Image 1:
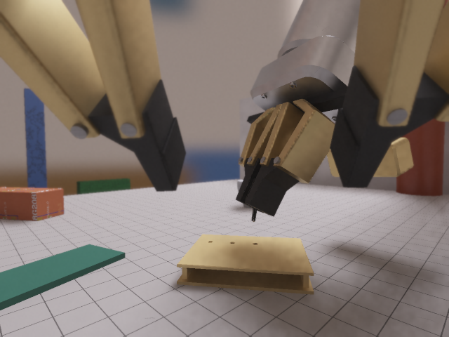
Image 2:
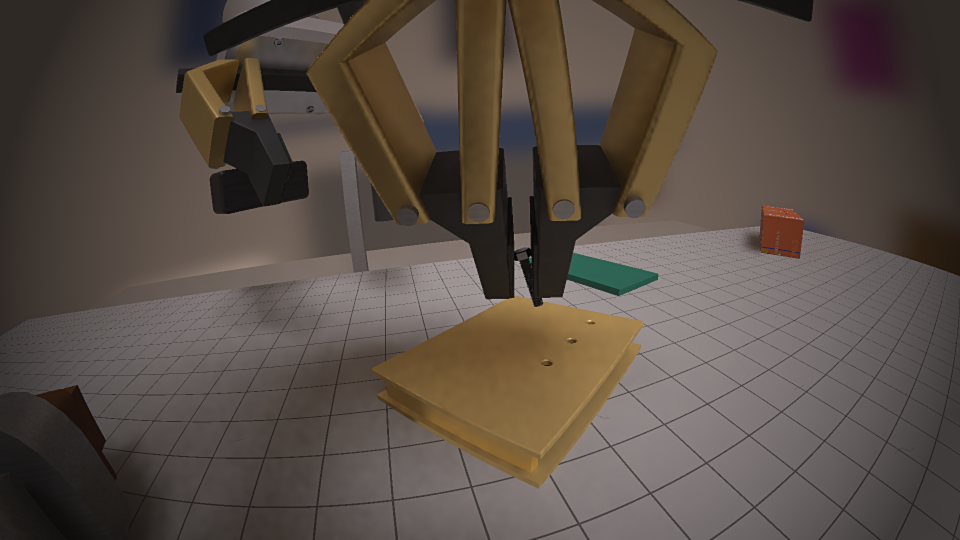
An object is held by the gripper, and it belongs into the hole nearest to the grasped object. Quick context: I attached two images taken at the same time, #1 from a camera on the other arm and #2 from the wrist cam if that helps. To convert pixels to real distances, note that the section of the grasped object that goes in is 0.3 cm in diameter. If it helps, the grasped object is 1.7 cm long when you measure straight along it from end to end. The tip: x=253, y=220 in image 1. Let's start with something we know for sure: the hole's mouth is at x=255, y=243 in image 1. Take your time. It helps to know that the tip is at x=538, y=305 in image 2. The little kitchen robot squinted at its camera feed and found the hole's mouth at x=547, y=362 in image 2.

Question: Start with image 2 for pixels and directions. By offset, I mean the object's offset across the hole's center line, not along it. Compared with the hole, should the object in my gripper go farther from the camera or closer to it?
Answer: It should go closer to the camera.
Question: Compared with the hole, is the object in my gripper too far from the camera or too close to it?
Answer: It's too far from the camera.
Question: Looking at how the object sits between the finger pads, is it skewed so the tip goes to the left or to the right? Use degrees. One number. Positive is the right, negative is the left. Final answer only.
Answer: +16
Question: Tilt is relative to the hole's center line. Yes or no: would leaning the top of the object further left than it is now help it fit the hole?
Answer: no
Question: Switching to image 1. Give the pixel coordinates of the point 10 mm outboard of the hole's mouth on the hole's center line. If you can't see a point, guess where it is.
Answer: x=255, y=230
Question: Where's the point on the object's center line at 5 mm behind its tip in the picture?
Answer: x=254, y=214
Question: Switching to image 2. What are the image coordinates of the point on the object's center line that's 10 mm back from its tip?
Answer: x=528, y=273
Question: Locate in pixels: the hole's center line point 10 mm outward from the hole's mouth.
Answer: x=547, y=332
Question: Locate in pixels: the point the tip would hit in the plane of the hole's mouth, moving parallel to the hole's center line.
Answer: x=538, y=357
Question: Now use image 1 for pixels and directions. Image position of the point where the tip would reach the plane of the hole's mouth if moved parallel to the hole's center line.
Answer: x=253, y=245
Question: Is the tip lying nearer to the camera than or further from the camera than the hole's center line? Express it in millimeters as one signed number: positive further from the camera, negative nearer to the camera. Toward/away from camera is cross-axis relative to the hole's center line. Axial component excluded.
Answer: -3.6
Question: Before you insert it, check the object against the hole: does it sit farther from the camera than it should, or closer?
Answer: Closer
